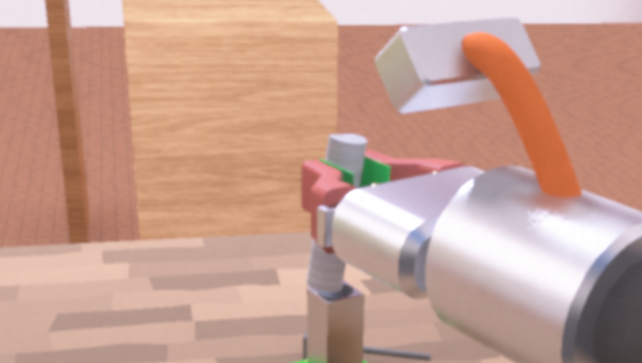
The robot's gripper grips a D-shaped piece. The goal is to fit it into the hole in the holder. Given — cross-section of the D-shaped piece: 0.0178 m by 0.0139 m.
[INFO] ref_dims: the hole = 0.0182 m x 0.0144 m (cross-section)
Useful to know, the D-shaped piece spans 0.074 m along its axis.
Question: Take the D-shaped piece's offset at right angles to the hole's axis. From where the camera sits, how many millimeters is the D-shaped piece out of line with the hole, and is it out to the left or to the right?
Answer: 5.6 mm, to the left
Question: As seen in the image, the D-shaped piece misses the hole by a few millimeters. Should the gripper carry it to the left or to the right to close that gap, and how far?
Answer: To the right, 5.6 mm
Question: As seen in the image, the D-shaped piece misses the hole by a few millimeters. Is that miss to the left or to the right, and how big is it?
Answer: To the left, 5.6 mm
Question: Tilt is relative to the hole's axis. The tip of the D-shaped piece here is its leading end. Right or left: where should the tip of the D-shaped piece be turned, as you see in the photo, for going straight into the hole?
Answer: right
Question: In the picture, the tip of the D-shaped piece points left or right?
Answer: left
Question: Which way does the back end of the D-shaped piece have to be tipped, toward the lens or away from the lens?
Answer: Toward the lens
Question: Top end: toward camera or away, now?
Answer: away
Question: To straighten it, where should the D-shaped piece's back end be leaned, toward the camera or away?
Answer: It should be leaned toward the camera.
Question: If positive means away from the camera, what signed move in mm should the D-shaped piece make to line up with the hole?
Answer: +2.8 mm
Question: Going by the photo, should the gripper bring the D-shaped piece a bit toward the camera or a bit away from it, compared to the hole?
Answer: A bit away from the camera, 2.8 mm.
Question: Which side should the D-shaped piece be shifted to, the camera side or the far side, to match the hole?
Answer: The far side, 2.8 mm.
